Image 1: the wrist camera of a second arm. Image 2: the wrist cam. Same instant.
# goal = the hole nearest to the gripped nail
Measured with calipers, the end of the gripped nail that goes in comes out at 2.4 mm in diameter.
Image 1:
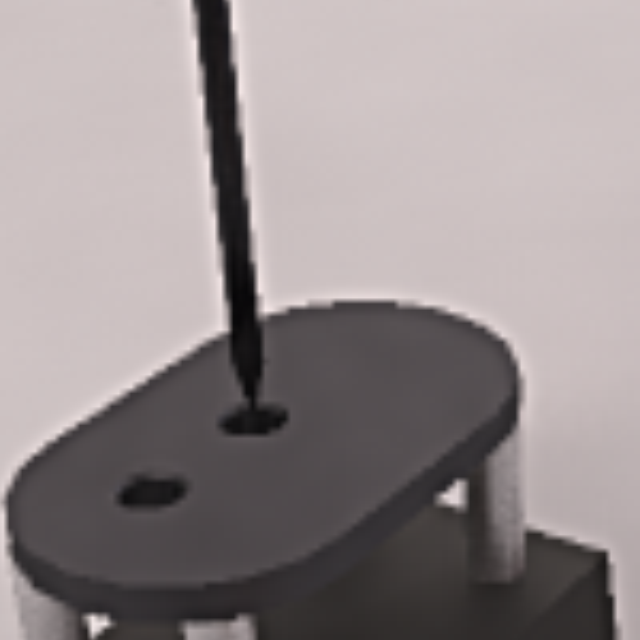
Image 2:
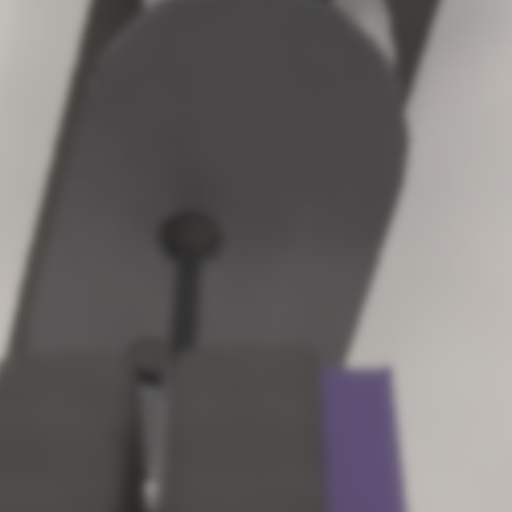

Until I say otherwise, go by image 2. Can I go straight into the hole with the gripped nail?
Yes. It's lined up and straight, so slide it straight in.
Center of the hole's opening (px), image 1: (252, 418)
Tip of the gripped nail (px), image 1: (252, 408)
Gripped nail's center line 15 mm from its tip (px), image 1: (233, 223)
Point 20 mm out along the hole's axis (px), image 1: (225, 169)
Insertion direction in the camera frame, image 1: [0.03, 0.78, 0.62]
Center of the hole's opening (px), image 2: (189, 240)
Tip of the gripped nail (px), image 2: (190, 245)
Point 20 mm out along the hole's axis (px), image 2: (179, 349)
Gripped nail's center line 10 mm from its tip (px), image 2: (186, 297)
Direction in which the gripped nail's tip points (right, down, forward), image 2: [-0.03, -0.41, 0.91]
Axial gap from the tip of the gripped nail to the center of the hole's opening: 0.9 mm
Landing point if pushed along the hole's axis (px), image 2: (190, 240)
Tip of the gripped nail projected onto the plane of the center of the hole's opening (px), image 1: (253, 419)
